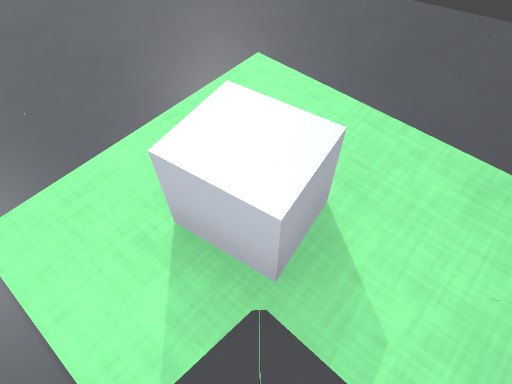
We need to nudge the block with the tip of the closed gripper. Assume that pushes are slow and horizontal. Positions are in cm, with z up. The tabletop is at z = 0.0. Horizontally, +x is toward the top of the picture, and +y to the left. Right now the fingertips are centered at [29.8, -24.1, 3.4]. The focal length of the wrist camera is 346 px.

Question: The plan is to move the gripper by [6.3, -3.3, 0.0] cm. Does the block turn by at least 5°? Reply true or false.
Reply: false

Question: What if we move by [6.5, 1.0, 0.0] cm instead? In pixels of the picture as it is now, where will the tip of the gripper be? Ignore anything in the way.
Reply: [239, 196]

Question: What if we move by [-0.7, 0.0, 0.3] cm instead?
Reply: [259, 341]

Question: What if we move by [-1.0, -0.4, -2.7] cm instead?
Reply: [268, 364]

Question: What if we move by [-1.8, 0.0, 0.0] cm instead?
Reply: [259, 373]

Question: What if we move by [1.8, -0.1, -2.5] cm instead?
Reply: [261, 301]
